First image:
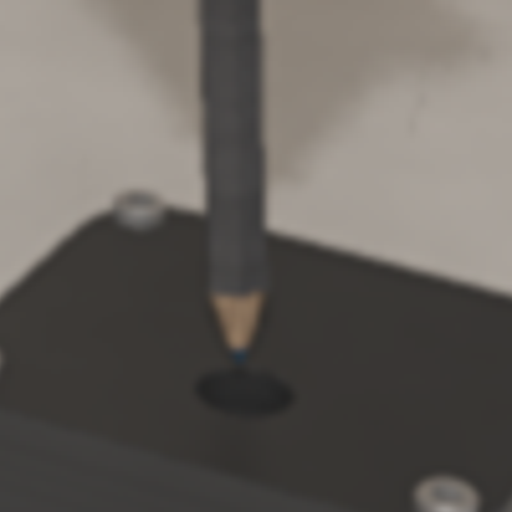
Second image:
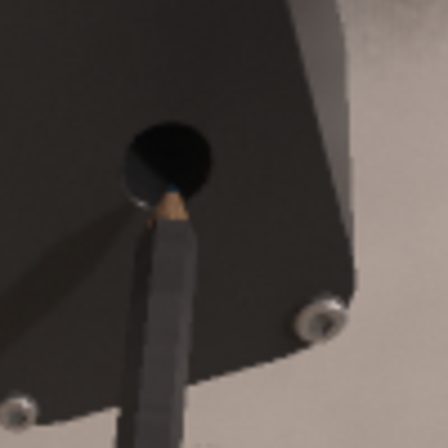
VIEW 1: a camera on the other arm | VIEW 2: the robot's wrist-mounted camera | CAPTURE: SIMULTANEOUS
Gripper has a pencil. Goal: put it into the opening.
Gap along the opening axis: 4 mm
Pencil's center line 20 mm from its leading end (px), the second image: (160, 308)
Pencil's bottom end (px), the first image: (239, 362)
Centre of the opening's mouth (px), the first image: (245, 390)
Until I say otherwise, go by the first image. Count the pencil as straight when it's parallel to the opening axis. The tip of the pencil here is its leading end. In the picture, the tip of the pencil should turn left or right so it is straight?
left
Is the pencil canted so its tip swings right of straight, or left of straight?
Right
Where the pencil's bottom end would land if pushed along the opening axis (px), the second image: (173, 170)
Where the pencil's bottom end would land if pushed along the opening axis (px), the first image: (236, 391)
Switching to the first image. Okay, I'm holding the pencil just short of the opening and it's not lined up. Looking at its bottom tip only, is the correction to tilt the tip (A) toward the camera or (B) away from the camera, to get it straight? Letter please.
B
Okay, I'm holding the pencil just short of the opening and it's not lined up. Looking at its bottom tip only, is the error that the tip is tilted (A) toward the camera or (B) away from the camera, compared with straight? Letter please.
A
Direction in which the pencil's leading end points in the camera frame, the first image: [0.05, 0.88, 0.48]
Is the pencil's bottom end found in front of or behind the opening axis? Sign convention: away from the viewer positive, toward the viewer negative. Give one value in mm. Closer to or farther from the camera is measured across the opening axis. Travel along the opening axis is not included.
0
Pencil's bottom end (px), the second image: (171, 187)
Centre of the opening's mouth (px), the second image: (165, 167)
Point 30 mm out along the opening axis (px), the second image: (147, 317)
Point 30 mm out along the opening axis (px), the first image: (272, 144)
